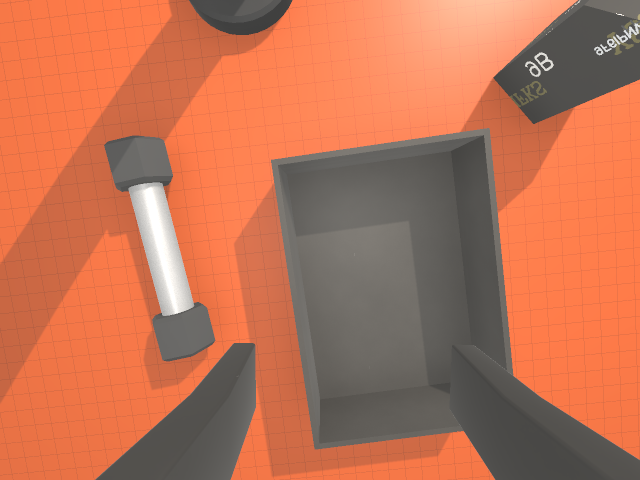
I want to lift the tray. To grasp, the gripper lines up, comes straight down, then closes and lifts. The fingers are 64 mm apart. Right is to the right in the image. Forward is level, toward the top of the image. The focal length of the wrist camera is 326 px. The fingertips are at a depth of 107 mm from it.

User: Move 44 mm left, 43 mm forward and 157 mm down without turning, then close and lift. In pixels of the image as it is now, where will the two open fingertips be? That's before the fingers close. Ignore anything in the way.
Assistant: (240, 225) and (320, 225)

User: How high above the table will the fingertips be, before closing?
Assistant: 12 mm

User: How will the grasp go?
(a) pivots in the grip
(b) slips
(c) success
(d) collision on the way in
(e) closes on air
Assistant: c
